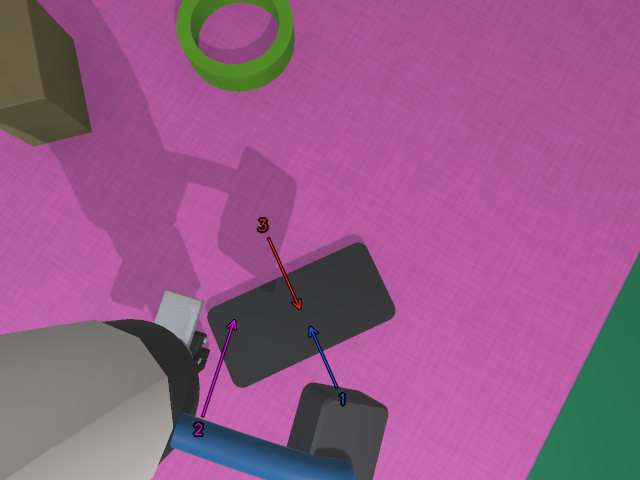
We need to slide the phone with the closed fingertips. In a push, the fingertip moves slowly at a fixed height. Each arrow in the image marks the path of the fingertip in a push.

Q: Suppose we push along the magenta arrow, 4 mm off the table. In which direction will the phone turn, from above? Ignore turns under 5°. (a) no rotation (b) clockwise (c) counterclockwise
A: b
